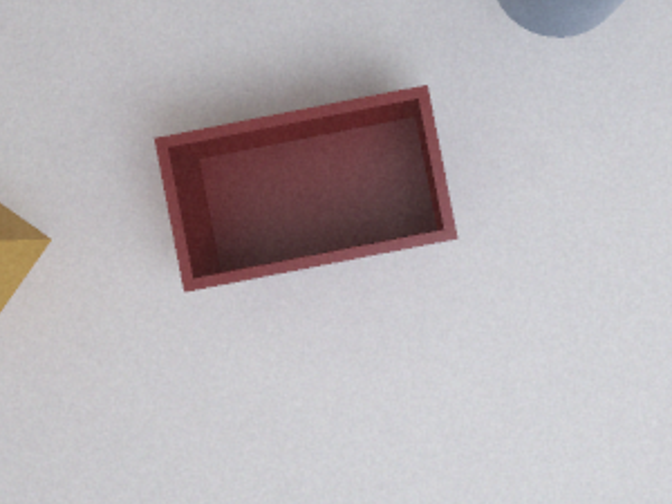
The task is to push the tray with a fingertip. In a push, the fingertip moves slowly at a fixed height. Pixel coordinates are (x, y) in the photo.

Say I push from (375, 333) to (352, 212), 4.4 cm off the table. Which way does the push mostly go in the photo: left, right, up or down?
up

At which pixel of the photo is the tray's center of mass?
(313, 192)

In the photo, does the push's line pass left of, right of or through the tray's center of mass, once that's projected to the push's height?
Right of it

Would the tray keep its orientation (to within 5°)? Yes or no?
No
